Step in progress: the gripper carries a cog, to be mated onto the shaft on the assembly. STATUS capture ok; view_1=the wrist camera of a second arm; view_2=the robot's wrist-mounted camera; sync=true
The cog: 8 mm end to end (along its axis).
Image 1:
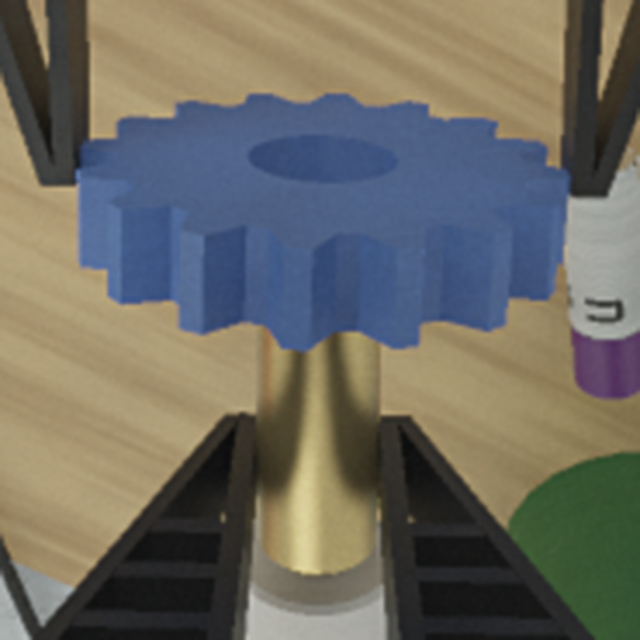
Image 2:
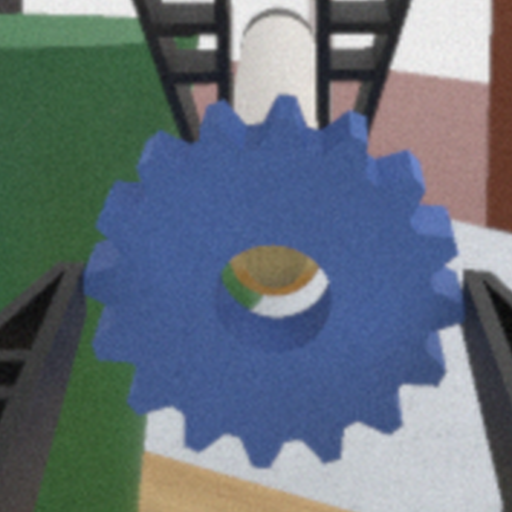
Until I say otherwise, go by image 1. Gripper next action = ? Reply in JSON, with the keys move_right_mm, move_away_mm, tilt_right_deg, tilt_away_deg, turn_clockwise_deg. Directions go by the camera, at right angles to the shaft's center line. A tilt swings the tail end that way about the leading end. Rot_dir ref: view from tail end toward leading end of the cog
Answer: {"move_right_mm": 0.0, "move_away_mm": 0.1, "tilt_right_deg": -2, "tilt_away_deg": -5, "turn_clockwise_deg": 0}
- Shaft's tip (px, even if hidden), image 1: (318, 267)
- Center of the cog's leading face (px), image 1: (319, 243)
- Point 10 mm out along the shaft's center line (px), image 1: (319, 165)
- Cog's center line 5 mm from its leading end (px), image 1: (321, 190)
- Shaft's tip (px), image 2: (275, 258)
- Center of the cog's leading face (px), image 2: (275, 265)
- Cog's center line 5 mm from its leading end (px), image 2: (273, 286)
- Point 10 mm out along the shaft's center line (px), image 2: (275, 293)
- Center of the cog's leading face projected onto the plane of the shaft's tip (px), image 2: (275, 257)
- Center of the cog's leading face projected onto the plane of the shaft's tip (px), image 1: (319, 268)
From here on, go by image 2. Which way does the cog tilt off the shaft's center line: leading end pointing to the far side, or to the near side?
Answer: Near side
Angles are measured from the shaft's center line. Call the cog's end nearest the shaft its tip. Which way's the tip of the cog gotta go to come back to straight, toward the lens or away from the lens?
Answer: Away
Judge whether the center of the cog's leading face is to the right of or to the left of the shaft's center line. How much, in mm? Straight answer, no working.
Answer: 0.0 mm
